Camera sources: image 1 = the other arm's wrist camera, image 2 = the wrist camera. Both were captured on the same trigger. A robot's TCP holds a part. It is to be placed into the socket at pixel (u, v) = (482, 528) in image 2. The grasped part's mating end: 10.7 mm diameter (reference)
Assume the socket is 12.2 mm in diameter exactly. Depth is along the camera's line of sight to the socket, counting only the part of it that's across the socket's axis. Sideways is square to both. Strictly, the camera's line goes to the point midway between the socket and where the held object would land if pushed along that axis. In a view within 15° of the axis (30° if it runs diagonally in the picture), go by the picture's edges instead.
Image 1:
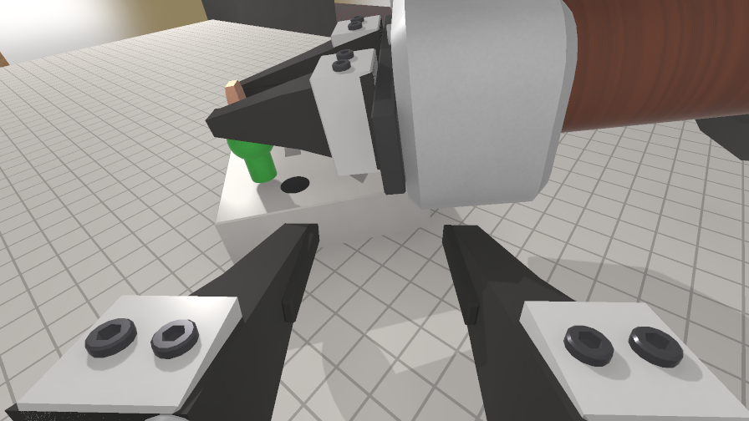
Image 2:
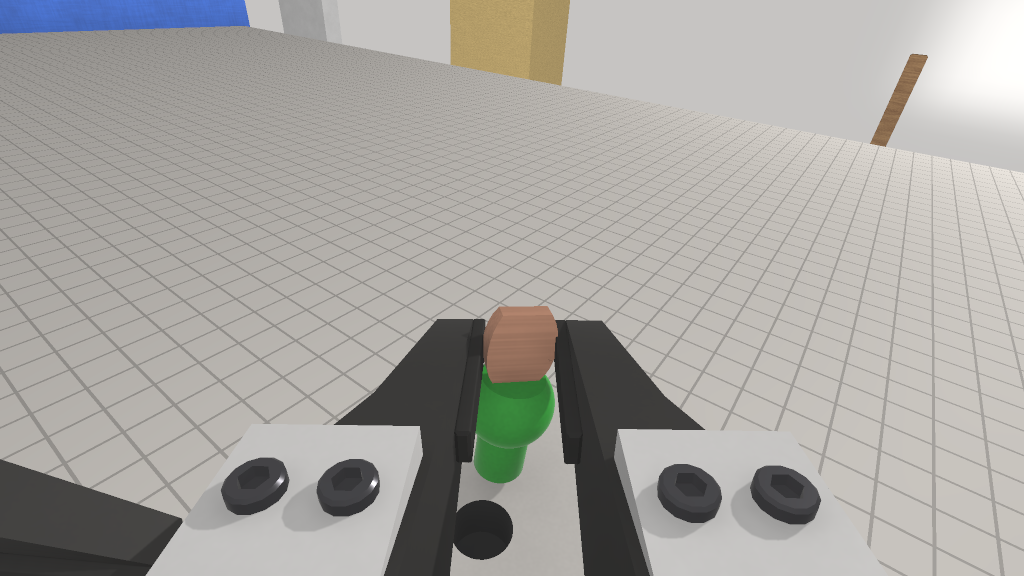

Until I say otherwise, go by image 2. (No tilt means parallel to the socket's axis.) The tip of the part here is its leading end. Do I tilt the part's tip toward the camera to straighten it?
No.

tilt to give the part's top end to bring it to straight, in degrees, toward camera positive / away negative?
+4°

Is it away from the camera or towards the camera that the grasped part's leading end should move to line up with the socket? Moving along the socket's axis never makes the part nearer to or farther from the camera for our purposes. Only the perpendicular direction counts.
towards

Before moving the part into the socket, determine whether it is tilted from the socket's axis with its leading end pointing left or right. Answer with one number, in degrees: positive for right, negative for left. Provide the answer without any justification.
-5

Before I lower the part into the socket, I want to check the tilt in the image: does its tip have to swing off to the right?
Yes
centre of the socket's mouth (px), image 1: [295, 184]
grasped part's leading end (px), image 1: [264, 176]
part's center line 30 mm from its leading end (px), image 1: [239, 107]
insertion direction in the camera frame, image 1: [0.06, 0.77, 0.63]
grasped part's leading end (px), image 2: [498, 463]
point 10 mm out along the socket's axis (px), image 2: [483, 497]
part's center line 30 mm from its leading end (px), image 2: [518, 350]
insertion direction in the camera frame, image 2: [-0.05, 0.84, 0.54]
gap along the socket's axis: 2.5 mm
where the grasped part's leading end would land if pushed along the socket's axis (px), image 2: [497, 471]
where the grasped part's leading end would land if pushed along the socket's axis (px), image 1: [266, 181]

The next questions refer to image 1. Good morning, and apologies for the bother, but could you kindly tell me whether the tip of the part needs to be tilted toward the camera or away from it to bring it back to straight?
Away

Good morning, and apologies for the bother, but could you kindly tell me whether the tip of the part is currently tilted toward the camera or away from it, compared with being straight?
Toward
